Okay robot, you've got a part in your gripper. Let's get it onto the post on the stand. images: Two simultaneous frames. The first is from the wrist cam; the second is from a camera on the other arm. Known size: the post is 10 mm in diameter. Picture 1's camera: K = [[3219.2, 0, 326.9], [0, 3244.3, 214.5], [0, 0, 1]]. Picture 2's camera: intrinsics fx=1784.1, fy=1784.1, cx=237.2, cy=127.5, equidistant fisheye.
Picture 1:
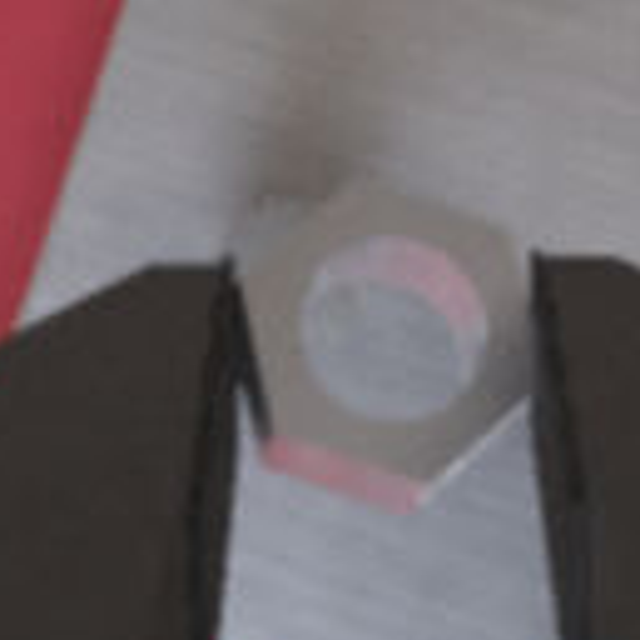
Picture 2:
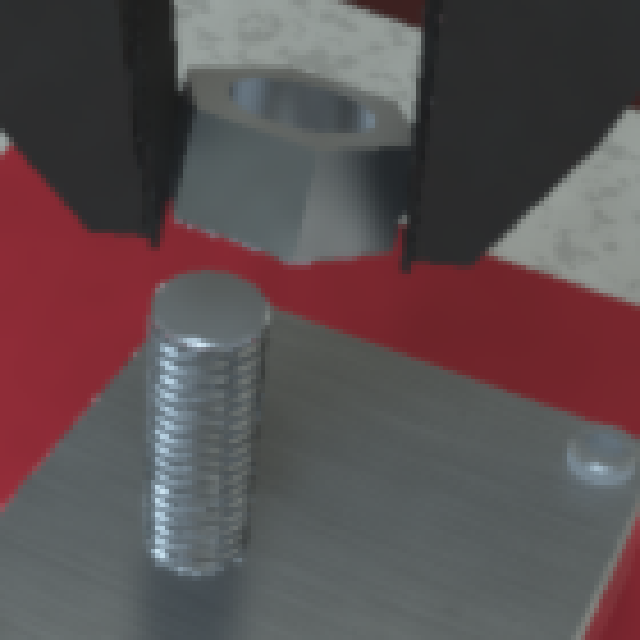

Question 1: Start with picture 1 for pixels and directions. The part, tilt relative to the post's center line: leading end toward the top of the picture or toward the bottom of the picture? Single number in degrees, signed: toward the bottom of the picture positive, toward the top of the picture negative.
16

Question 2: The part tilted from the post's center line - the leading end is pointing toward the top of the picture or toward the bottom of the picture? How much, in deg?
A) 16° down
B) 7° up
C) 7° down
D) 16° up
A

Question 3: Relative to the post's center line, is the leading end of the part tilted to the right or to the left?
Left

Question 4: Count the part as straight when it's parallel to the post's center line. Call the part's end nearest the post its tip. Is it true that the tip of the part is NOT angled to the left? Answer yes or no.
no

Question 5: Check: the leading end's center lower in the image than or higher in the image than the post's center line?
Lower

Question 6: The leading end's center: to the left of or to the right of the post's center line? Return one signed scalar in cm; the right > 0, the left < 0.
0.49

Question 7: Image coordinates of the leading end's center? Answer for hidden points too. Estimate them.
(372, 366)

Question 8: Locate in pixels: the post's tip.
(288, 277)

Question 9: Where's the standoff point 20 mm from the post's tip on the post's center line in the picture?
(291, 275)

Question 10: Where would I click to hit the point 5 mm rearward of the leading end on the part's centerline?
(384, 344)

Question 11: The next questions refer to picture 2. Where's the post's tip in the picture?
(210, 305)

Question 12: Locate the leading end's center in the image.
(276, 213)

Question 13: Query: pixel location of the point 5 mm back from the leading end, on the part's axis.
(291, 150)

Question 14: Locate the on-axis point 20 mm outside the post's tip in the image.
(224, 97)

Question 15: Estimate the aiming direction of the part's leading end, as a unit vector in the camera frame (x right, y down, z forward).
[-0.20, 0.93, 0.32]

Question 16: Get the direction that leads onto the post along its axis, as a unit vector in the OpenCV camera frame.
[-0.06, 0.83, 0.56]

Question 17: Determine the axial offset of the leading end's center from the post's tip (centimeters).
1.41 cm

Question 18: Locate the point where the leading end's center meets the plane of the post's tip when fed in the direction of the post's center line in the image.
(262, 357)

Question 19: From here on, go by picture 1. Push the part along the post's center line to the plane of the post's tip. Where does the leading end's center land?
(365, 361)

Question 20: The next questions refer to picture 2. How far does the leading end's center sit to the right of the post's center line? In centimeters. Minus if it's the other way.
0.45

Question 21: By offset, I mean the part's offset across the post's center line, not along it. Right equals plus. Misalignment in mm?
4.5 mm
